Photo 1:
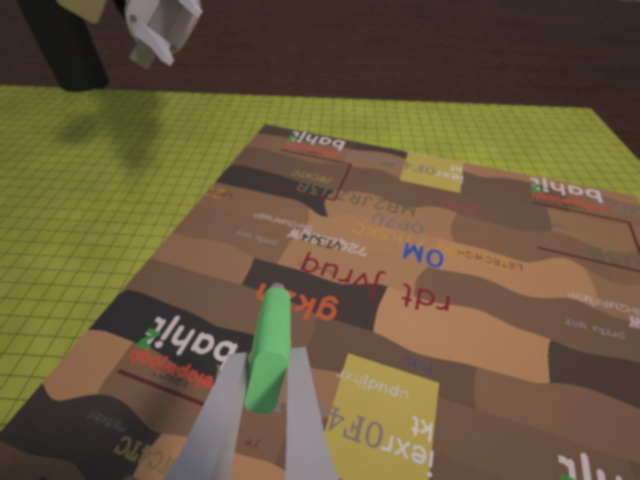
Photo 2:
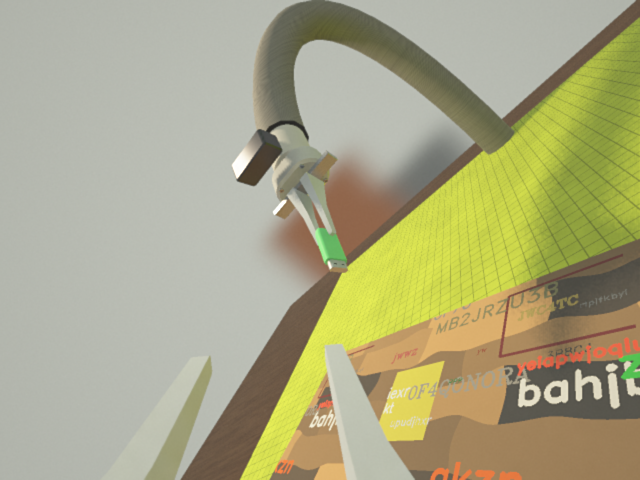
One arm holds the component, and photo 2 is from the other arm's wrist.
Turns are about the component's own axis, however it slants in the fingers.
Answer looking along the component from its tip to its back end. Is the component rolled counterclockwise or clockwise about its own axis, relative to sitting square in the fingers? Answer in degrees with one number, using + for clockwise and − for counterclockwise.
-17.7
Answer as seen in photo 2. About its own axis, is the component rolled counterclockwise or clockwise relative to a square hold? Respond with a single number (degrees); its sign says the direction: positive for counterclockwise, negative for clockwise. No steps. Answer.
17.7
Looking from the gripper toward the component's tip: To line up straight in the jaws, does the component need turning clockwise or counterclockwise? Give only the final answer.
counterclockwise
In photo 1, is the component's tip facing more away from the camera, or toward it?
away
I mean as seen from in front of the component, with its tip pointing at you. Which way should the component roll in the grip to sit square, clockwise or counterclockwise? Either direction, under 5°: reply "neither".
clockwise
